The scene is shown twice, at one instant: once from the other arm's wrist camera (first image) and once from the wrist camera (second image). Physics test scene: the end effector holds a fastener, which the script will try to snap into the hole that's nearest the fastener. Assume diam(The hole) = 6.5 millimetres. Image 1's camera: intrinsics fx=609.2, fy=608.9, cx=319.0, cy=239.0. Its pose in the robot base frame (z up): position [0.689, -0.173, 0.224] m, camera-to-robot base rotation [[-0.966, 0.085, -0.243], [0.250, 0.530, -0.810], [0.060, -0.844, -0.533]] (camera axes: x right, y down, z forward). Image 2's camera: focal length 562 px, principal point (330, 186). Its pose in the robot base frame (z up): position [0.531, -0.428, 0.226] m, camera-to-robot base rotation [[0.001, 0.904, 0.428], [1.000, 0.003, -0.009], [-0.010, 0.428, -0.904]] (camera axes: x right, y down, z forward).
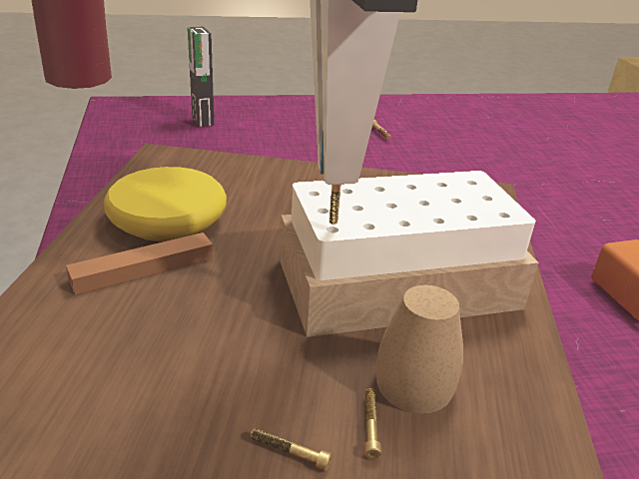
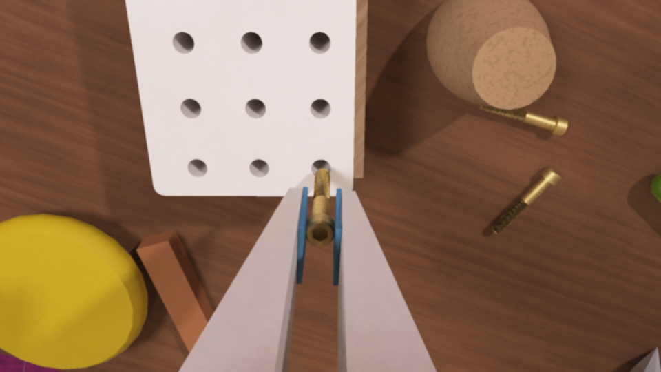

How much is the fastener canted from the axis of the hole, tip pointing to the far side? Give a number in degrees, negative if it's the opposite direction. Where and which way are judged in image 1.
0.2
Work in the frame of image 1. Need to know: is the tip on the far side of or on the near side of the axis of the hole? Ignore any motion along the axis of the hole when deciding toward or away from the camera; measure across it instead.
near side
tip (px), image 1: (333, 222)
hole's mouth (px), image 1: (332, 229)
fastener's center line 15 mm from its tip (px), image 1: (335, 196)
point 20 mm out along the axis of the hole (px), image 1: (335, 196)
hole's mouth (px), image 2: (321, 168)
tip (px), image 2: (322, 175)
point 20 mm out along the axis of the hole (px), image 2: (319, 195)
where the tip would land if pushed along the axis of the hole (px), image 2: (322, 169)
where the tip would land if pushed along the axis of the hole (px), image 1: (332, 230)
